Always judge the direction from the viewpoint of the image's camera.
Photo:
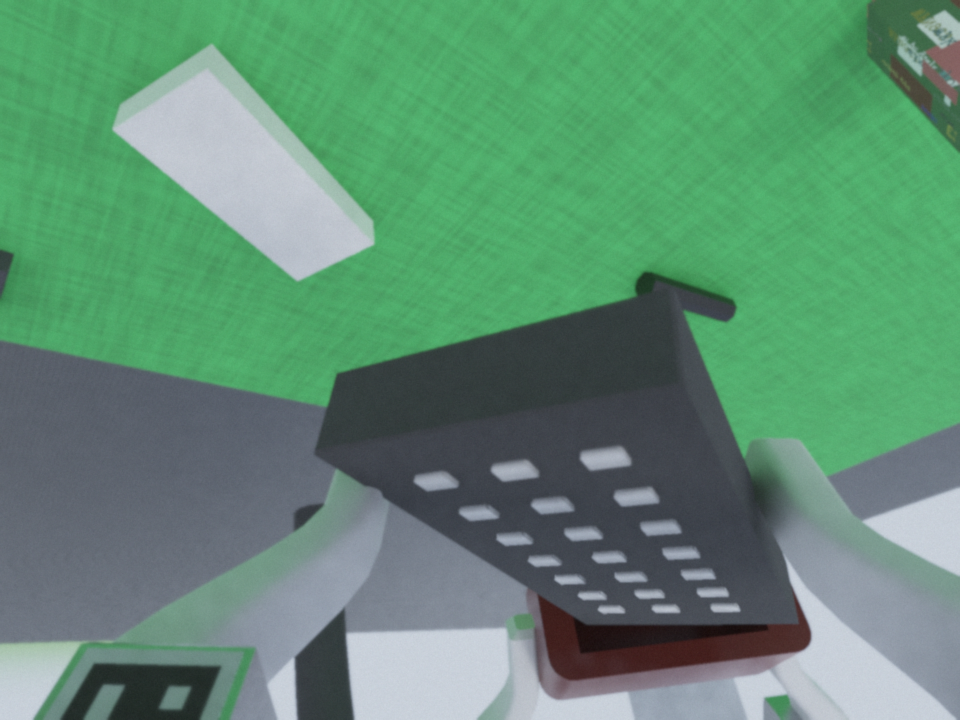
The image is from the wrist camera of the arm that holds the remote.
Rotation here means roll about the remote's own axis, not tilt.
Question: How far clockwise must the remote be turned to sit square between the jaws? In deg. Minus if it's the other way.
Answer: -5
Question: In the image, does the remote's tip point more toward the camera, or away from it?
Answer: Away
